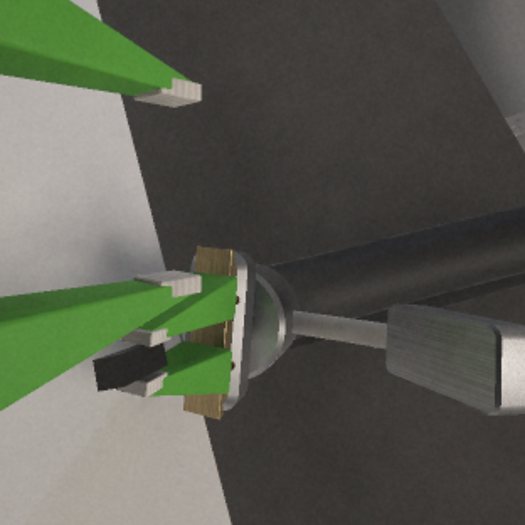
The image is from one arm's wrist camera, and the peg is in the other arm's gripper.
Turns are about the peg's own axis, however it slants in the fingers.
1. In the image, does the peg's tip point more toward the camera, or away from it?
Toward
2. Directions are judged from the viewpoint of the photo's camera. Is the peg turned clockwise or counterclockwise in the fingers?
Counterclockwise
